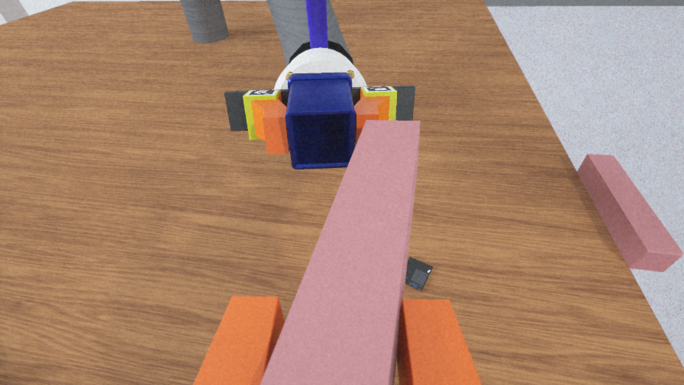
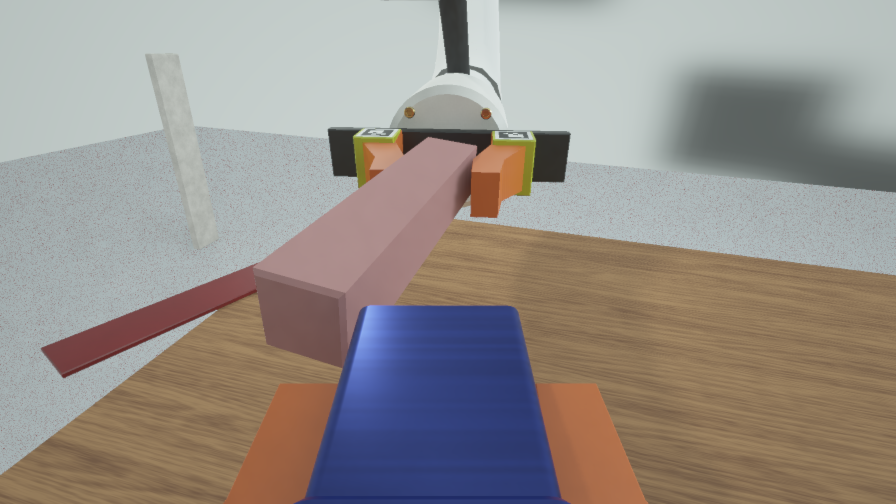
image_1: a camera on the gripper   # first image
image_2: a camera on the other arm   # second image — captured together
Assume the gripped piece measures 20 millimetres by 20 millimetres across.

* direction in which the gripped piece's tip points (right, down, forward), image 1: [0.24, -0.62, 0.75]
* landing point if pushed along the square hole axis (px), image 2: [286, 351]
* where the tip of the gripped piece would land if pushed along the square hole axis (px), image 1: [389, 132]
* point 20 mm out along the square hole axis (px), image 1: [322, 169]
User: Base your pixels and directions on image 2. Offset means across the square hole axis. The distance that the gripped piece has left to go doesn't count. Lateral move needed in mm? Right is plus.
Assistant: 27.7 mm
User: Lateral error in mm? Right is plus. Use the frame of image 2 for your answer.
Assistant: -27.7 mm
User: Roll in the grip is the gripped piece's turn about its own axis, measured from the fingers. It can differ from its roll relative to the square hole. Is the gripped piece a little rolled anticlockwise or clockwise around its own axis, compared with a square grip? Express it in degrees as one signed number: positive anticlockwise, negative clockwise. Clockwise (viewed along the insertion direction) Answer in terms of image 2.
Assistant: 5
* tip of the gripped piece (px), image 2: [299, 323]
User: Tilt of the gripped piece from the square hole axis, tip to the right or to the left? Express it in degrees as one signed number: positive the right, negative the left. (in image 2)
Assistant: -17
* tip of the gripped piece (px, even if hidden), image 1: [393, 142]
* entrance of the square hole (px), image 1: [322, 141]
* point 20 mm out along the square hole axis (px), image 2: [441, 299]
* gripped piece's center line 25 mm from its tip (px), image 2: [358, 261]
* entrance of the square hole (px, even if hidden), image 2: [439, 363]
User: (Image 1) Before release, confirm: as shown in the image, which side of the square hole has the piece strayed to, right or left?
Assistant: Right
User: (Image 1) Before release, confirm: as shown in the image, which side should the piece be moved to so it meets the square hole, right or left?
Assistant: Left
